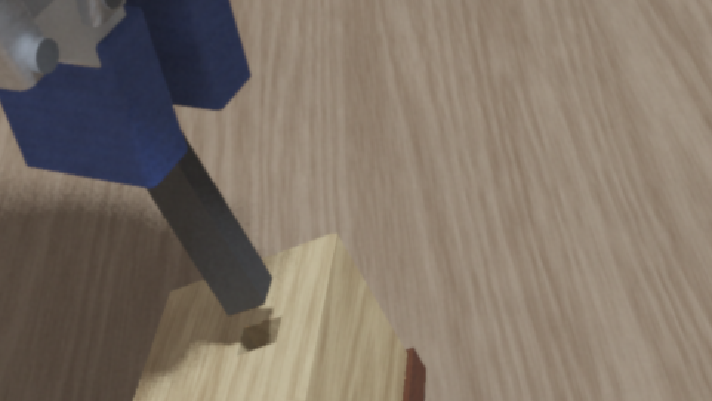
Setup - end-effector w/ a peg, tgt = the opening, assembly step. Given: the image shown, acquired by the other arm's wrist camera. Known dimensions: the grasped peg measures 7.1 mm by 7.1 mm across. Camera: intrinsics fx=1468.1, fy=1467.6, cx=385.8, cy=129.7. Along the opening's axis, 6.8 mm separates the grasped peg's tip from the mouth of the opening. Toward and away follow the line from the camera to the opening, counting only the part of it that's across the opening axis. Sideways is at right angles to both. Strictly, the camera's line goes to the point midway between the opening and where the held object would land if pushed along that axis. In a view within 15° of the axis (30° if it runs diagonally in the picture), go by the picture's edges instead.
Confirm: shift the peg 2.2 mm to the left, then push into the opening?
No. Turn the peg 2° anticlockwise, as seen from its rear end. Then make that move, and guide it straight in.

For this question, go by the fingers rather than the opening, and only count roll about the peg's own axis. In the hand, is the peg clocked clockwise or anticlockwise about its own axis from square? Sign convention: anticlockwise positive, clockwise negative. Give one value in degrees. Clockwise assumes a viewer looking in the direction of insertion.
21

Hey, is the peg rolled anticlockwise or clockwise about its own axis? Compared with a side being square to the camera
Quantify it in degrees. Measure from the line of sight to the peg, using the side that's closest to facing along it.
Clockwise, 29°
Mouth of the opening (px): [259, 335]
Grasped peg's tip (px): [251, 298]
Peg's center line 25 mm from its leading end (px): [177, 181]
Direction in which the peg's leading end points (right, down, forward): [0.43, 0.80, 0.42]
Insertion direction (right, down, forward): [0.43, 0.80, 0.42]
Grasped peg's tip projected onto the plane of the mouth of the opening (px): [270, 328]
